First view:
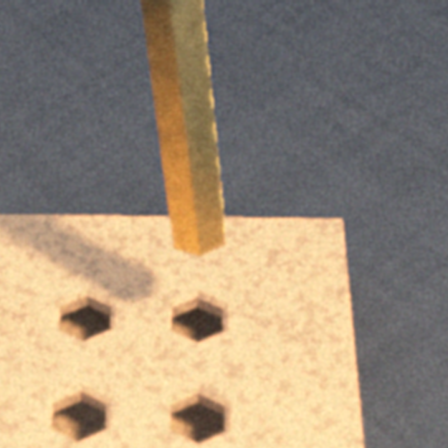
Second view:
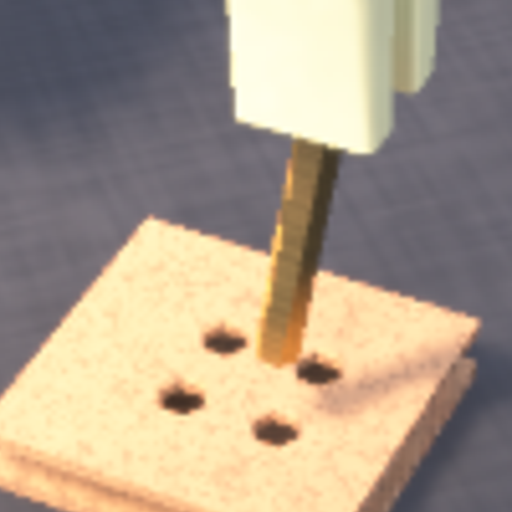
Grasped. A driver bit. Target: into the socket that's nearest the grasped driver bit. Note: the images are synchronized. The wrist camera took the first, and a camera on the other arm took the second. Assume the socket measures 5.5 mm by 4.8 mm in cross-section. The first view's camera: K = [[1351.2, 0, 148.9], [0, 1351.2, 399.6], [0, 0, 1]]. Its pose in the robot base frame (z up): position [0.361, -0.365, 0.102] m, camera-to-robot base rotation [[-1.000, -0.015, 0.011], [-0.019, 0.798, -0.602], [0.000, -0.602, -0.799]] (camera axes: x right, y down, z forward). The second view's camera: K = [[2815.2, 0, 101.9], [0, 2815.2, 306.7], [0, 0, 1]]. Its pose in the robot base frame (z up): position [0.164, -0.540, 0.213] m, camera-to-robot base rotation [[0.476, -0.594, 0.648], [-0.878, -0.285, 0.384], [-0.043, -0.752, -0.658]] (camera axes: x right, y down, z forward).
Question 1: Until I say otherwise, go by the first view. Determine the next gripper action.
Tilt the driver bit's upper end 7° to the right and 6° toward the viewer, pivoting on its tip. Then slide it straight in.
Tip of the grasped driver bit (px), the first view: [199, 240]
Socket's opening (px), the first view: [197, 316]
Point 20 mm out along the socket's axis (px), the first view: [204, 152]
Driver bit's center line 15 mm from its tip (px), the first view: [182, 90]
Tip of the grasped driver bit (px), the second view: [276, 354]
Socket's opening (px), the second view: [276, 426]
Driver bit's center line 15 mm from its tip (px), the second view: [299, 239]
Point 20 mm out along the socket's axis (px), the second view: [276, 282]
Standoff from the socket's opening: 10.1 mm
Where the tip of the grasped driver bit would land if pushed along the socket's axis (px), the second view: [276, 425]
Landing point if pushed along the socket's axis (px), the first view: [196, 317]
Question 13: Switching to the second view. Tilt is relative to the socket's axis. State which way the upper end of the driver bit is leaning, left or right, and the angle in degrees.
Right, 9 degrees
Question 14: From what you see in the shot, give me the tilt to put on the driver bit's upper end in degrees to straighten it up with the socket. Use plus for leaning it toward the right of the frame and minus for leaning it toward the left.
-9°
